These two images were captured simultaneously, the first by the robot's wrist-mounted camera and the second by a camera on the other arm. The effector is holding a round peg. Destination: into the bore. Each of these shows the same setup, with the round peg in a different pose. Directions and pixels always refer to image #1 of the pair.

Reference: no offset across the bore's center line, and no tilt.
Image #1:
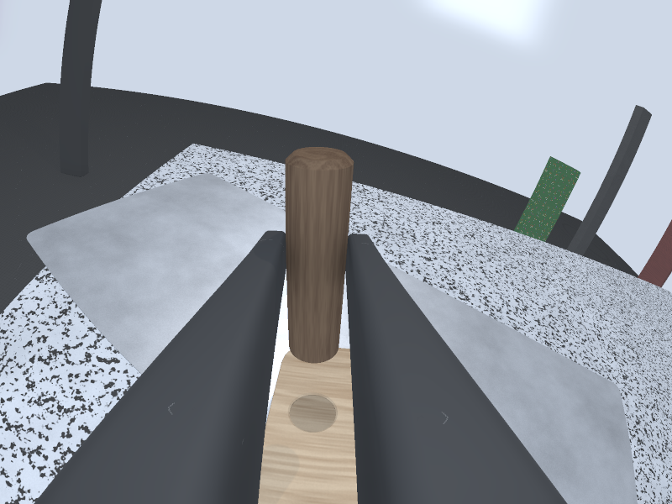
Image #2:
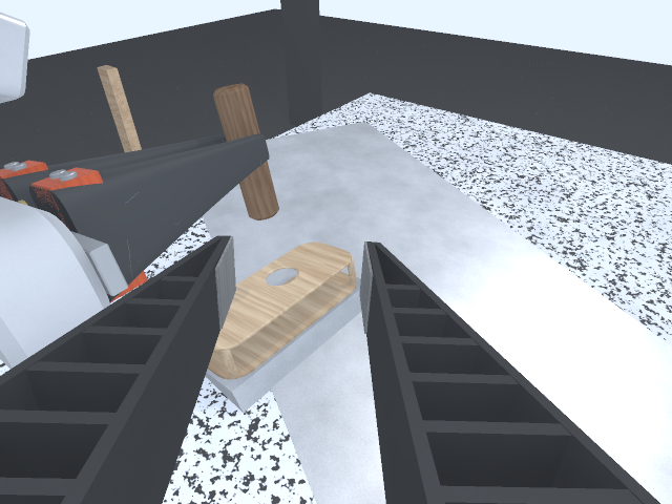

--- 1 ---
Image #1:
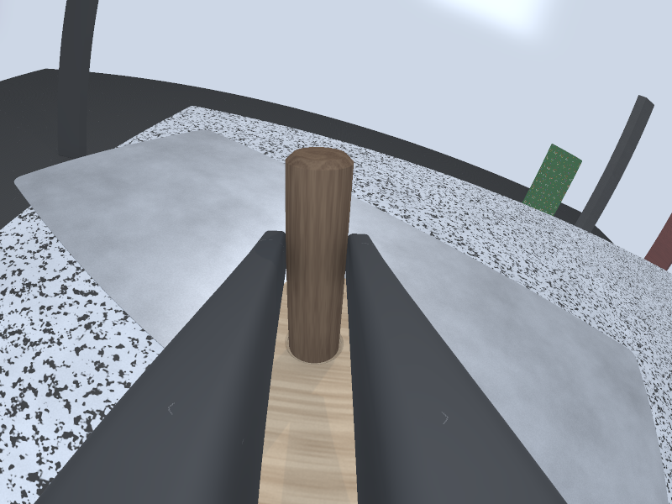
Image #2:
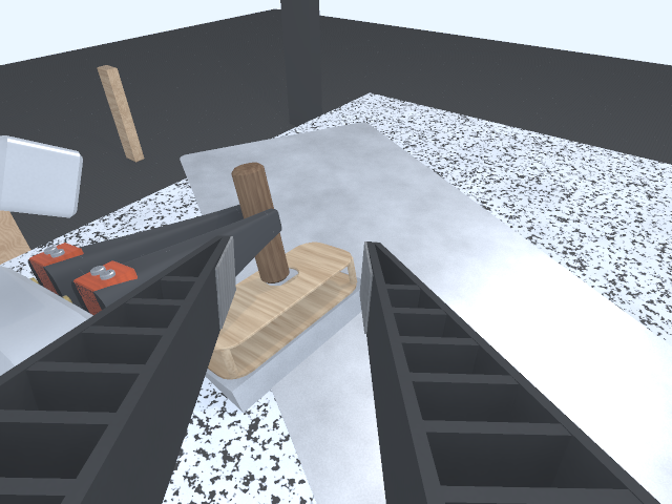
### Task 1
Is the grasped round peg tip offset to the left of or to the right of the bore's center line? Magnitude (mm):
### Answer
0 mm
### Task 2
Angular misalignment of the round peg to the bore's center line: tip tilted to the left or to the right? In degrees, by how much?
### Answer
right, 1 degree
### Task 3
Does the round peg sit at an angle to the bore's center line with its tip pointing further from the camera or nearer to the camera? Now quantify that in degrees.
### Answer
nearer, 2 degrees
